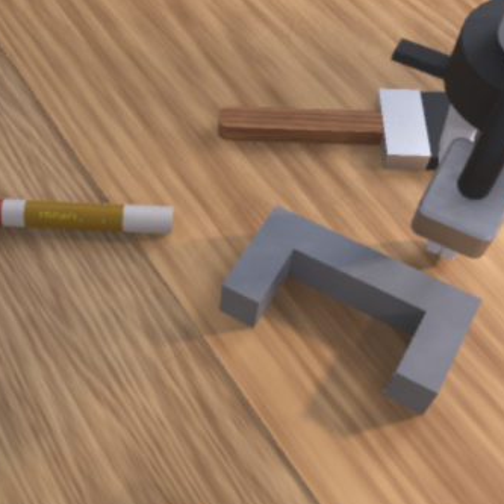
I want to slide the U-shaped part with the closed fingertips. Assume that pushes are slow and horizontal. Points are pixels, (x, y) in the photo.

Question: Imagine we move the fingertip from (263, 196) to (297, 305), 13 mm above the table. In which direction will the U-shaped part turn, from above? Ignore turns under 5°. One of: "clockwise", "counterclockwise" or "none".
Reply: counterclockwise
